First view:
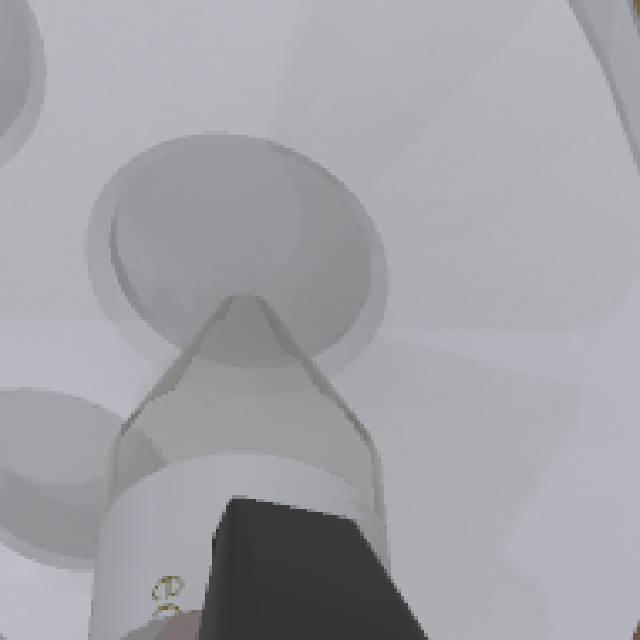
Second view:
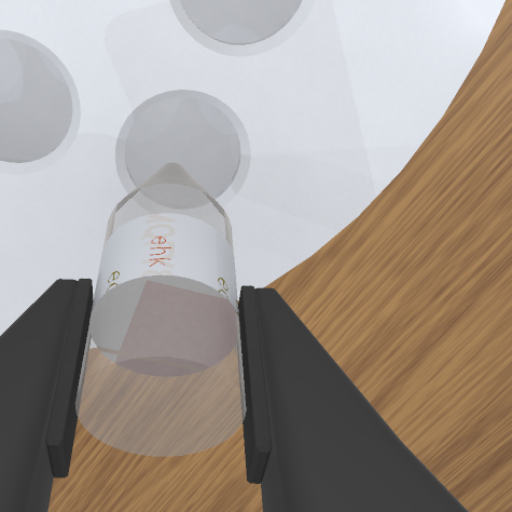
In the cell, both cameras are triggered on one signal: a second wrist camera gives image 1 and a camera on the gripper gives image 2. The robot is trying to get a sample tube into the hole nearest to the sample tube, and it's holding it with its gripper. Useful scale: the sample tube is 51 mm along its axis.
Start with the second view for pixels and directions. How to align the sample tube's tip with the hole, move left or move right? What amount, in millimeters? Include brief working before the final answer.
Leading end at (172, 174), hole at (183, 158)
Gap along the axis ≈ 2.9 mm
Pushed straight in, it lands at (172, 168)
Its miss has a component of 11.5 px left
Scale that way ≈ 5.29 px/mm
Offset = 11.5 / 5.29 = 2.2 mm
Answer: right, 2.2 mm
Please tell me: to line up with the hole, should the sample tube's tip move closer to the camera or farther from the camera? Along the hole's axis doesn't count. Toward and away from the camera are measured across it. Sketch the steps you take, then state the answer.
The second view: leading end at (172, 174), hole at (183, 158)
The first view: leading end at (244, 318), hole at (234, 271)
Let g be the gap along the axis, d the offset away from the second view's camera, and s the offset to the right in the second view
s ≈ -2.2 mm
In the second view it looks 2.7 mm out along the axis: 0.33 g + 0.94 d + 0.03 s = 2.7
In the first view it looks 3.2 mm out along the axis: 0.58 g - 0.09 d - 0.81 s = 3.2
Solving: g = 2.8 mm, d = 2.0 mm
Answer: closer
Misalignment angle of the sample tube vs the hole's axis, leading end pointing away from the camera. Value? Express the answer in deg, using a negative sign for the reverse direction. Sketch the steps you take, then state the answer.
If it were straight, the sample tube would be seen about 21° from end-on
It's seen about 33° from end-on
Its back end leans 33 - 21 = 12° farther from the camera, so its leading end points closer to the camera
Answer: -12
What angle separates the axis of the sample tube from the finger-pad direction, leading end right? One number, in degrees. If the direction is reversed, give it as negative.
0
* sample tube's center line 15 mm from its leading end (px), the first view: (243, 447)
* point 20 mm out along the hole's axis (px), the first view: (178, 420)
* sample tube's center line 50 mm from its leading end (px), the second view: (161, 401)
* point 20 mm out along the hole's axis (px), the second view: (186, 200)
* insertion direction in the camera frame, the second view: [-0.05, -0.48, 0.87]
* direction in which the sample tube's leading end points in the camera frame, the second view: [0.00, -0.66, 0.75]
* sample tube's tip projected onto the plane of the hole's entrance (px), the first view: (251, 298)
